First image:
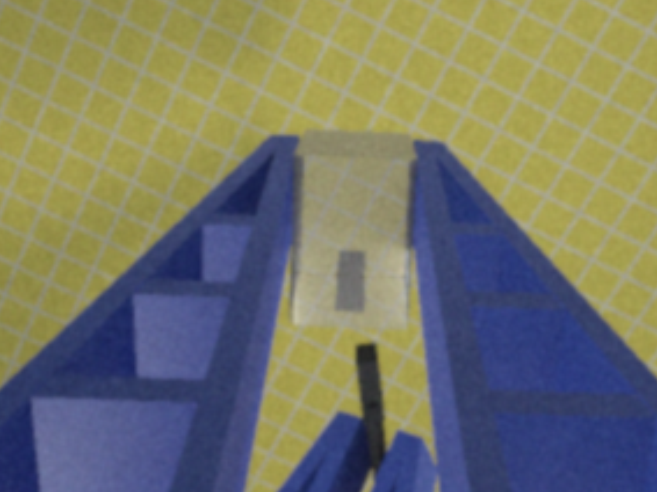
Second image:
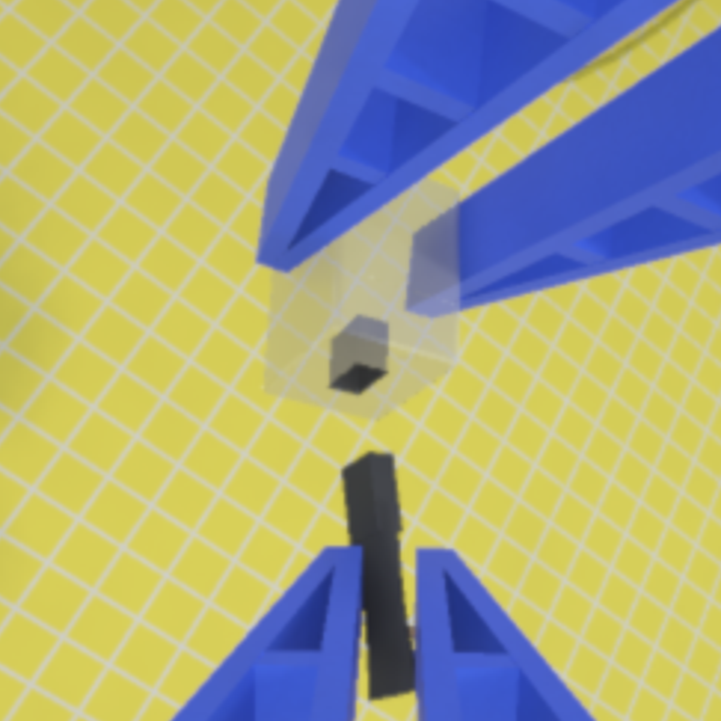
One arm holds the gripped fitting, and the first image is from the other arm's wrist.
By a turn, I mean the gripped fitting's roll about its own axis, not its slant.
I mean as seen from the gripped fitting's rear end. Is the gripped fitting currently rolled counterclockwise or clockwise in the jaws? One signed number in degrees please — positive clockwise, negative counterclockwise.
30.7
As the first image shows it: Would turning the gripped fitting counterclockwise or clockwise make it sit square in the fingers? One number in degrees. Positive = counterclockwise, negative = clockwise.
-30.7
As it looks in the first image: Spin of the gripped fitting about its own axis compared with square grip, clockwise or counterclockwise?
counterclockwise
